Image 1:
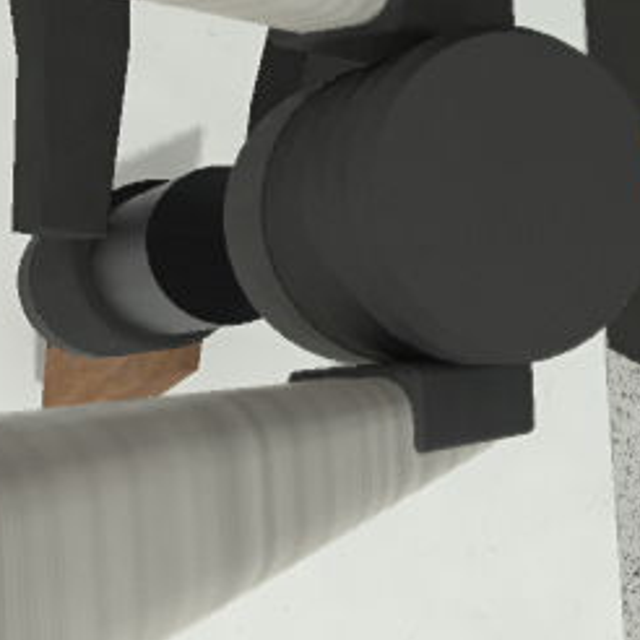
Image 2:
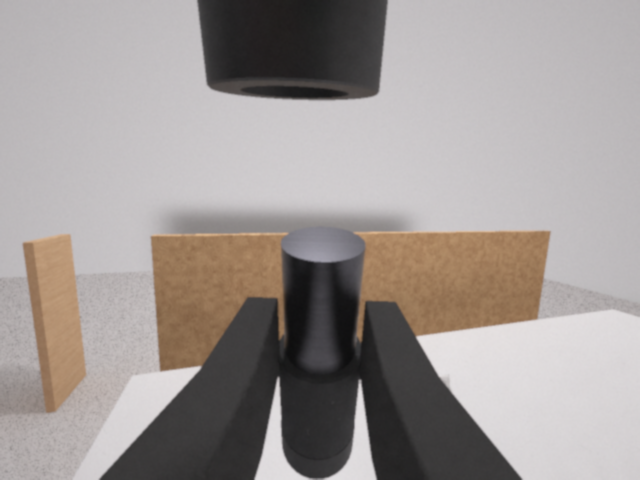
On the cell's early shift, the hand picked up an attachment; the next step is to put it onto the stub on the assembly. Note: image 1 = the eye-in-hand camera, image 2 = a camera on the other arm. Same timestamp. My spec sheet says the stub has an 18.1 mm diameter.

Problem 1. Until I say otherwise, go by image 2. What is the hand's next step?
Move the attachment 5.6 mm right. Then slide it straight on.
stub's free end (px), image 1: (228, 245)
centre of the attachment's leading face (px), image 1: (365, 222)
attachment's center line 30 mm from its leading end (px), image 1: (491, 197)
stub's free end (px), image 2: (323, 241)
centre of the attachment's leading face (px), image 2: (295, 93)
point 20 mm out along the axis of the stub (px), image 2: (326, 143)
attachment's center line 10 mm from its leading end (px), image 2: (294, 21)
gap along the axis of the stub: 28.1 mm
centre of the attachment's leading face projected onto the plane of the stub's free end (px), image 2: (297, 242)
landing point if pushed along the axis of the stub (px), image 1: (277, 245)
